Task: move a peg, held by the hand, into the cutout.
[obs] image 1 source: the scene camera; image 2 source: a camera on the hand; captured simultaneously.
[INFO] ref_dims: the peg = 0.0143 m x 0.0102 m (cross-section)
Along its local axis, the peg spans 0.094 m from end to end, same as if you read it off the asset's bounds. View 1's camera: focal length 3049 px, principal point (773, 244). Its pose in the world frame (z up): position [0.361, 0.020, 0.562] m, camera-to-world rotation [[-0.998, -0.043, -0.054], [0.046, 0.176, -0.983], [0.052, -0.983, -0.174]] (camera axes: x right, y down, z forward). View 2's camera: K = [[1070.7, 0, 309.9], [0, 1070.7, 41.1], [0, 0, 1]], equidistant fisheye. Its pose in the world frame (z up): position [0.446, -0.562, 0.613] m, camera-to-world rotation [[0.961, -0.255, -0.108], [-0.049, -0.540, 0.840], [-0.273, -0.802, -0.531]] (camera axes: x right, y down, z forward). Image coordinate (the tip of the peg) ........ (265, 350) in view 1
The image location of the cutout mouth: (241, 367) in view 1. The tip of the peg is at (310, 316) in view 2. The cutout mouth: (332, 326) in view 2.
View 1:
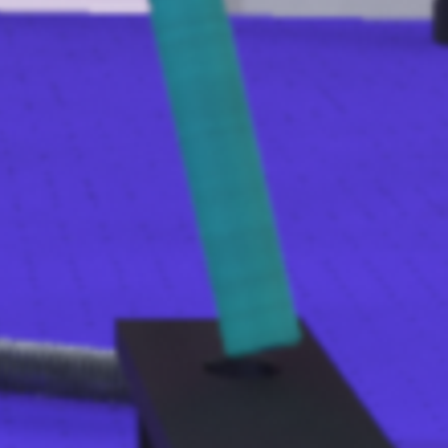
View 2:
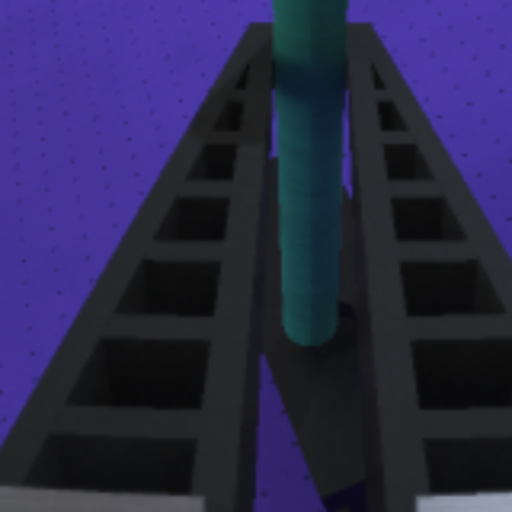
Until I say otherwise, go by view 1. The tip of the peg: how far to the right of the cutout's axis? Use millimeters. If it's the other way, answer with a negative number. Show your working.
Tip at (265, 350), cutout at (241, 367)
Gap along the axis ≈ 2.9 mm
Pushed straight in, it lands at (264, 369)
Its miss has a component of 23.3 px to the right
Scale that way ≈ 6.88 px/mm
Offset = 23.3 / 6.88 = 3.4 mm
Answer: 3.4
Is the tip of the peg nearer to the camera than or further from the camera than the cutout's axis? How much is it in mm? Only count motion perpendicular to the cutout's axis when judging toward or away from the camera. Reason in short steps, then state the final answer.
View 1: tip at (265, 350), cutout at (241, 367)
View 2: tip at (310, 316), cutout at (332, 326)
Let g be the gap along the axis, d the offset away from view 1's camera, and s the offset to the right in view 1
s ≈ 3.4 mm
In view 1 it looks 2.5 mm out along the axis: 0.98 g + 0.22 d = 2.5
In view 2 it looks 3.5 mm out along the axis: 0.68 g - 0.72 d + 0.08 s = 3.5
Solving: g = 2.9 mm, d = -1.7 mm
Answer: 1.7 mm nearer
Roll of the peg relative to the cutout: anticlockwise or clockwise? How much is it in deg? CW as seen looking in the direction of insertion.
19 degrees clockwise
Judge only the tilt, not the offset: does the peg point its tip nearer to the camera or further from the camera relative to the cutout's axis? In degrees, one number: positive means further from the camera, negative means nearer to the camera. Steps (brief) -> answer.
If it were straight, the peg would be seen about 78° from end-on
It's seen about 90° from end-on
Its top leans 90 - 78 = 12° further from the camera, so its tip points nearer to the camera
Answer: -12
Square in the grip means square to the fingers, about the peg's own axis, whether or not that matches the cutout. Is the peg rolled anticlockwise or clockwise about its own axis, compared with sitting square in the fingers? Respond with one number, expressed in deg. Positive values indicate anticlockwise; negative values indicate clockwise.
0
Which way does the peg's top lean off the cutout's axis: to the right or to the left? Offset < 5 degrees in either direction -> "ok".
Left
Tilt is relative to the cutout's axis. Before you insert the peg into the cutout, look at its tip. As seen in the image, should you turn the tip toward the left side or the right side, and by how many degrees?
The left side, 14 degrees
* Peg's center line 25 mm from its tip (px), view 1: (227, 184)
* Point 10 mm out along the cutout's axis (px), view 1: (242, 300)
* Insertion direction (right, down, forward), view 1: [-0.05, 0.98, 0.17]
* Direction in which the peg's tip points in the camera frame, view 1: [0.22, 0.98, 0.01]
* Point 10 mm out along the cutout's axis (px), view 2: (318, 292)
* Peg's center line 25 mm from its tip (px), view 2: (310, 239)
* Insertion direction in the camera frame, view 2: [0.27, 0.80, 0.53]
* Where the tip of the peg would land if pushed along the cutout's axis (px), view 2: (314, 325)
